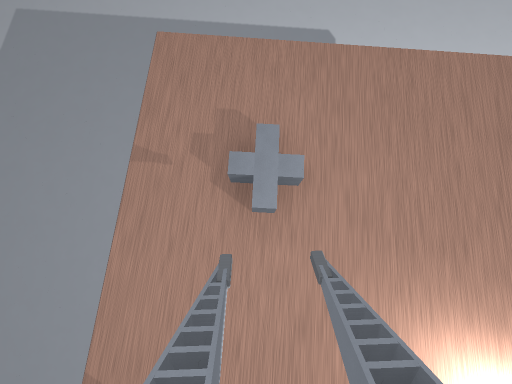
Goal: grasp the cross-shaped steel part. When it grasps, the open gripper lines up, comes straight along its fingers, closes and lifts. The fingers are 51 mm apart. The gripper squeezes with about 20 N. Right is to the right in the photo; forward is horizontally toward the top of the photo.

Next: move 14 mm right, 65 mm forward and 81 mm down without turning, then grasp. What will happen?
A finger hits the cross-shaped steel part on the way in.

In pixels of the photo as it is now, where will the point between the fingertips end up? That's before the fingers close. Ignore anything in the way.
(278, 188)

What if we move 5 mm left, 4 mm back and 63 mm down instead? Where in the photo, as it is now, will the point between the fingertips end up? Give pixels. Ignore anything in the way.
(261, 257)

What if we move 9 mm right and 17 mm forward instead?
(284, 230)

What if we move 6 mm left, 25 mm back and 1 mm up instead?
(262, 298)

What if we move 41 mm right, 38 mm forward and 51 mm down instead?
(312, 210)

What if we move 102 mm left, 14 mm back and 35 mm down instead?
(139, 272)

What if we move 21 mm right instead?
(303, 256)

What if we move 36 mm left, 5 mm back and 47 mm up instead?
(198, 272)

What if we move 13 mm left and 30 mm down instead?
(252, 254)
